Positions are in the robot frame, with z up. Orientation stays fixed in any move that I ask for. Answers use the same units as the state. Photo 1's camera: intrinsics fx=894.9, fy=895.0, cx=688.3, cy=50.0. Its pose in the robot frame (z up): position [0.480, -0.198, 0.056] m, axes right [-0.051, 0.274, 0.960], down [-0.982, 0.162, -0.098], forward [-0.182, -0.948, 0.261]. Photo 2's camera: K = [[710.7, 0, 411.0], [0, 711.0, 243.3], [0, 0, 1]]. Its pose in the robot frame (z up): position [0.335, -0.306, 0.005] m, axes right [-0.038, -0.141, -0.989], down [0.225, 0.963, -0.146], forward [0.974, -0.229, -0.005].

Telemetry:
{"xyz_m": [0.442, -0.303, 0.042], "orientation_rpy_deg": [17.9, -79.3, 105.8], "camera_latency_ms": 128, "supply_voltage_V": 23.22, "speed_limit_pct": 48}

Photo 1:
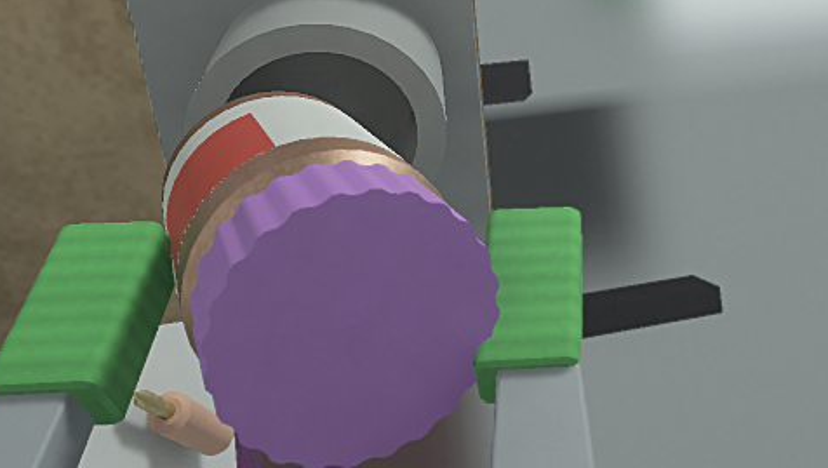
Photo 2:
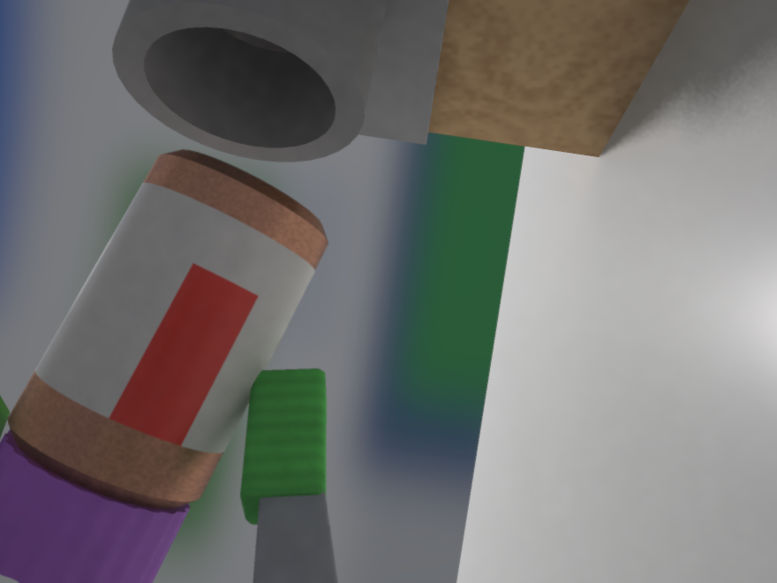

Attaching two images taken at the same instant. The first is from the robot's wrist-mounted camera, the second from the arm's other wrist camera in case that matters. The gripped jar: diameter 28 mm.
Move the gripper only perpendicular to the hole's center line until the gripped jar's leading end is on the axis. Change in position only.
[-0.001, 0.000, 0.005]

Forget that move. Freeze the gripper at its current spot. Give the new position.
[0.442, -0.303, 0.042]
